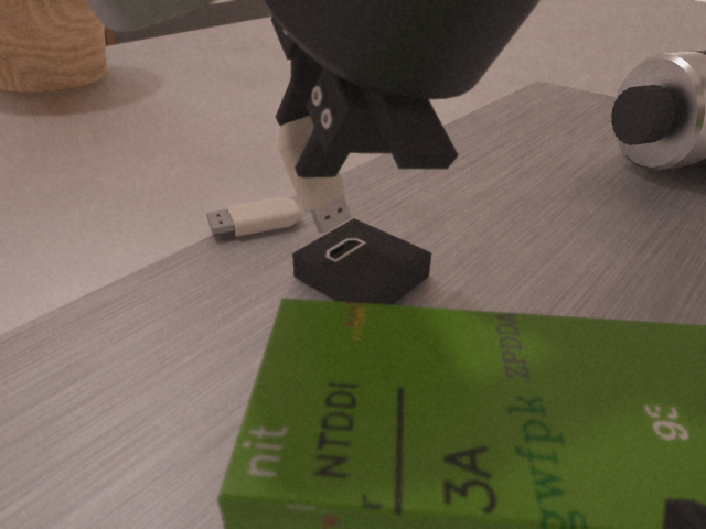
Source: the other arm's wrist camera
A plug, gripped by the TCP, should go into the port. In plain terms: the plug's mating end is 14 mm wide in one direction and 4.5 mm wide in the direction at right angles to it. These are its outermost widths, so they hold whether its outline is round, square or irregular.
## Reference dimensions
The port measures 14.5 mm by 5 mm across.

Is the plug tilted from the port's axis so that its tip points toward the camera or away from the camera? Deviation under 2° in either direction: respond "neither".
toward
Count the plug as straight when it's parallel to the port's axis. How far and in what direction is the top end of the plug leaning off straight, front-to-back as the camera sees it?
16.1° away from the camera
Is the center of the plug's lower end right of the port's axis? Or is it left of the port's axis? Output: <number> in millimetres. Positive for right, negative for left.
-3.6
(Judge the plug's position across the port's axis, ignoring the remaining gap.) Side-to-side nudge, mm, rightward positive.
3.6 mm
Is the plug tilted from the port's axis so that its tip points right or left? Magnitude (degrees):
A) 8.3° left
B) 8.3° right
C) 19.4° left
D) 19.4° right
D
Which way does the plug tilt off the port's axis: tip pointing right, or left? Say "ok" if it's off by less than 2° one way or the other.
right
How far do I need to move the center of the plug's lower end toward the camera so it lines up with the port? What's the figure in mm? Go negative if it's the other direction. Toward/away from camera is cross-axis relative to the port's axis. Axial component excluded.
-0.9
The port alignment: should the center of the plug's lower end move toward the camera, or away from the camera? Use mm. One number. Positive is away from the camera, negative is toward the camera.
0.9
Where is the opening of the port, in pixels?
(343, 248)
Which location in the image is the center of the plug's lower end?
(333, 225)
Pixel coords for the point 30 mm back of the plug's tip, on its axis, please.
(303, 143)
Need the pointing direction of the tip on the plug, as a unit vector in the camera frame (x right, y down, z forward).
[0.33, 0.89, 0.31]
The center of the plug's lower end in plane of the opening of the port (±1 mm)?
no
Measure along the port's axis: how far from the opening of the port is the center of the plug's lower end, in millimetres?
10.4 mm
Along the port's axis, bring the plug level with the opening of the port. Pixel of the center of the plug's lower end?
(334, 249)
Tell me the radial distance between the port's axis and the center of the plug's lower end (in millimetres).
3.7 mm
